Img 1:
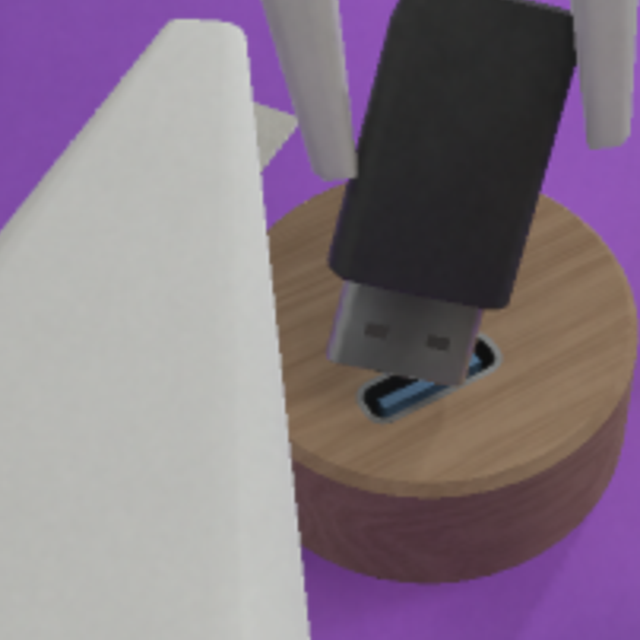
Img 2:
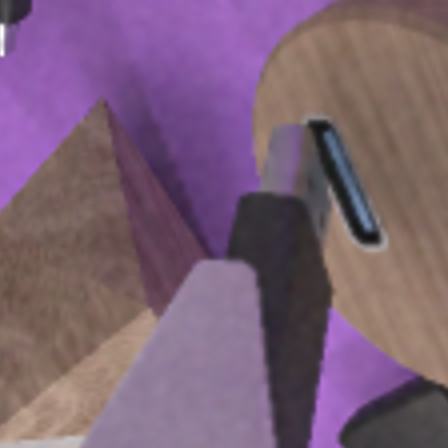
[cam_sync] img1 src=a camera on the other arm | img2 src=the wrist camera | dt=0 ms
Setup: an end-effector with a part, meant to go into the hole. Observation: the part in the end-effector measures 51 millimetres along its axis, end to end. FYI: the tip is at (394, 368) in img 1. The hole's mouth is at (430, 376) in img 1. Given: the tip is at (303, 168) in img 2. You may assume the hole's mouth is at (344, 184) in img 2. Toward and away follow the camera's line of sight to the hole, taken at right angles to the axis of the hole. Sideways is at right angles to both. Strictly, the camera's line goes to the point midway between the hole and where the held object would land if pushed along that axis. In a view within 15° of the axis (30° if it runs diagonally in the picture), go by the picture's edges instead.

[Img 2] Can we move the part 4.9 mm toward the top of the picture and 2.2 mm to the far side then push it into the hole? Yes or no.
No. That move goes the wrong way. Tilt the part's tail end 33.5 degrees toward the top of the picture and 6.0 degrees to the far side, pivoting on its tip. Roll it 27.1 degrees counterclockwise, as seen from its tail end. Move the part 4.9 mm toward the bottom of the picture and 2.2 mm to the far side. Then push it straight in.
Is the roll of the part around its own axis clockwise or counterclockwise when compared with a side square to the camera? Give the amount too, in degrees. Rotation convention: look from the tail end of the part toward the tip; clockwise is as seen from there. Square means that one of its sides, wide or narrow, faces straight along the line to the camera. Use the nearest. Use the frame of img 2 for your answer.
counterclockwise, 16.2 degrees
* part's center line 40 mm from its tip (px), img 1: (473, 77)
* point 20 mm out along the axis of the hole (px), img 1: (430, 278)
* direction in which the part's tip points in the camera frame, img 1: [-0.26, 0.96, 0.14]
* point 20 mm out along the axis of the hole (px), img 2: (242, 266)
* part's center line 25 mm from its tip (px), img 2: (270, 342)
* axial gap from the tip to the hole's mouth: 5.3 mm
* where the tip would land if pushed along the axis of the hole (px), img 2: (329, 148)
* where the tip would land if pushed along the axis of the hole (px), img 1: (395, 393)
